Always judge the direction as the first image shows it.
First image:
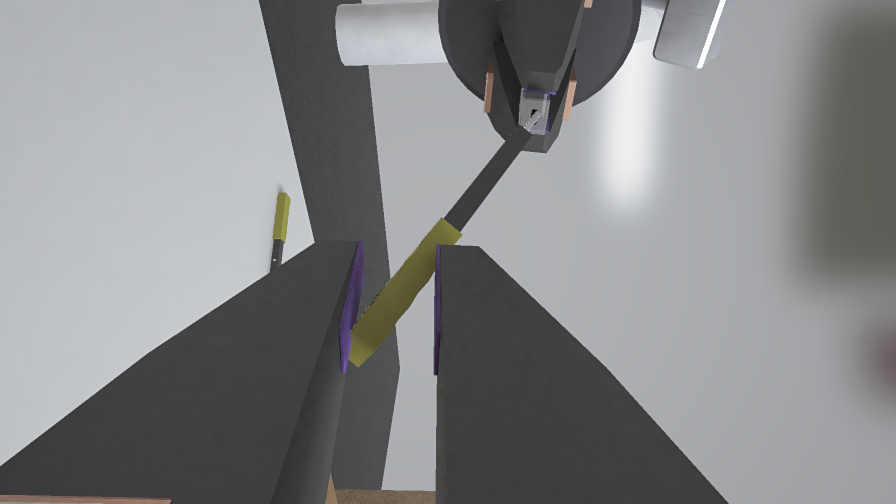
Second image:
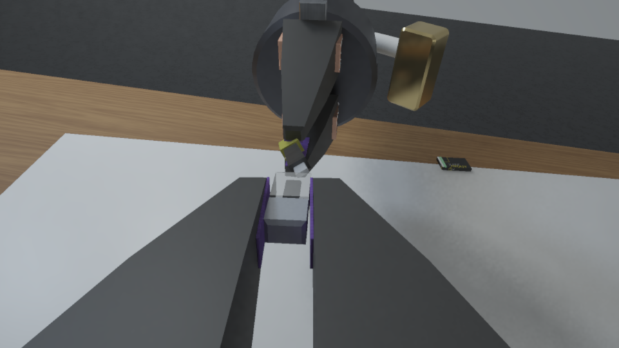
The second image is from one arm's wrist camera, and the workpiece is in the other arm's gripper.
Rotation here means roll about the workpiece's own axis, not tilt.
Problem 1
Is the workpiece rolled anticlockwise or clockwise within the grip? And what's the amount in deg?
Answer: 26° clockwise

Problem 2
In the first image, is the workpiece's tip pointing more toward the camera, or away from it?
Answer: Away
